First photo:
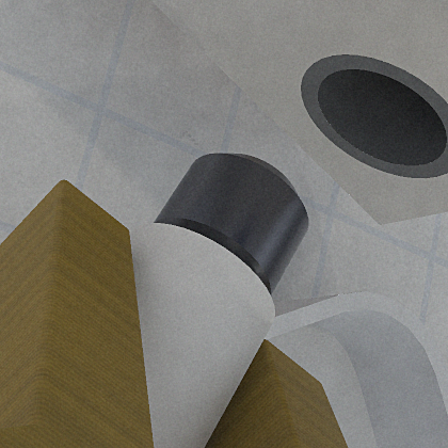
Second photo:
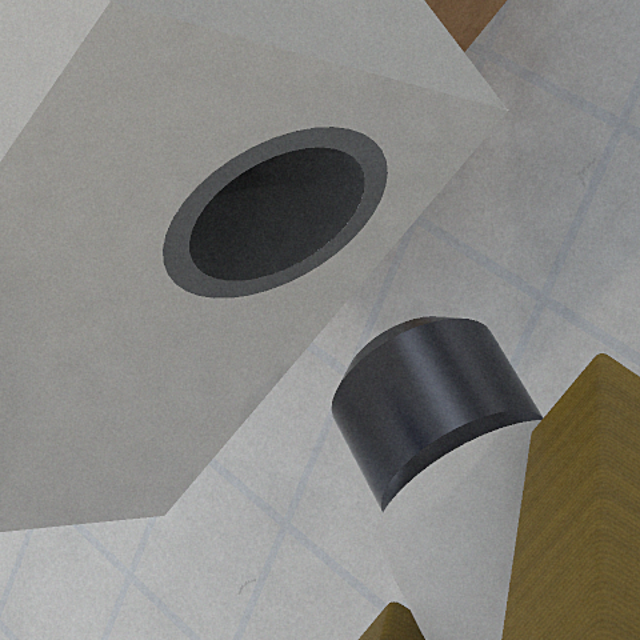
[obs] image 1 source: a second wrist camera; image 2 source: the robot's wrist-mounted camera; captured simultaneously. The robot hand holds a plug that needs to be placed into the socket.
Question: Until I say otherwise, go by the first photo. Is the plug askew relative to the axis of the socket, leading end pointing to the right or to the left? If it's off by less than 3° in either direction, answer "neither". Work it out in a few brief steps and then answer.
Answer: Leading end at (256,186)
20 mm back along its center line: (171,324)
If it were straight, that would be at (165,327)
The difference has a component of 4.0 px to the right
At about 9.73 px/mm, that's 4.0 / 9.73 = 0.4 mm
Its tail end leans asin(0.4 / 20) = 1° that way, so its leading end points to the left
Final answer: neither

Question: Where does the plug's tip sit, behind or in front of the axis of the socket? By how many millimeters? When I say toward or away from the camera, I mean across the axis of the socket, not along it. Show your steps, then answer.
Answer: The first photo: leading end at (256,186), socket at (380,118)
The second photo: leading end at (403,357), socket at (279,215)
Let g be the gap along the axis, d the offset away from the first photo's camera, and s the offset to the right in the first photo
s ≈ -7.7 mm
In the first photo it looks 13.4 mm out along the axis: 0.82 g + 0.57 d + 0.02 s = 13.4
In the second photo it looks 2.3 mm across the axis (right is positive): 0.85 d + 0.52 s = 2.3
Solving: g = 11.4 mm, d = 7.4 mm
Final answer: Behind, 7.4 mm

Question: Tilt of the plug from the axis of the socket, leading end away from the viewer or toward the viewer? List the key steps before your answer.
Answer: Leading end at (256,186)
20 mm back along its center line: (171,324)
If it were straight, that would be at (165,327)
The difference has a component of 5.5 px toward the viewer
At about 3.38 px/mm, that's 5.5 / 3.38 = 1.6 mm
Its tail end leans asin(1.6 / 20) = 5° that way, so its leading end points away from the viewer
Final answer: Away

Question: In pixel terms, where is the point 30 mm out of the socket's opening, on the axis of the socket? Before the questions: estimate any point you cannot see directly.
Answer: (251,336)

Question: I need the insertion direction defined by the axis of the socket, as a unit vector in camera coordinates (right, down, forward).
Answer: [0.53, -0.72, 0.45]

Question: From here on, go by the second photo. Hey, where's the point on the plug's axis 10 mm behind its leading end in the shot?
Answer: (456,451)

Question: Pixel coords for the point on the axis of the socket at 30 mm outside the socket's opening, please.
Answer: (471,514)

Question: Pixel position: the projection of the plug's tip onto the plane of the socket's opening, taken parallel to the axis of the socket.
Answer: (338,258)

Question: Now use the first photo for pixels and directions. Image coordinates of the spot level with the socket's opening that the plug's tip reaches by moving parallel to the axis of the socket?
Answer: (302,114)

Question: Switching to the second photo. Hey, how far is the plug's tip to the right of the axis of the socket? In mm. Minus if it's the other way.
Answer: 2.2

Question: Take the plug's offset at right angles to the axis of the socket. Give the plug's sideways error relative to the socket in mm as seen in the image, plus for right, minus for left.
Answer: +2.2 mm
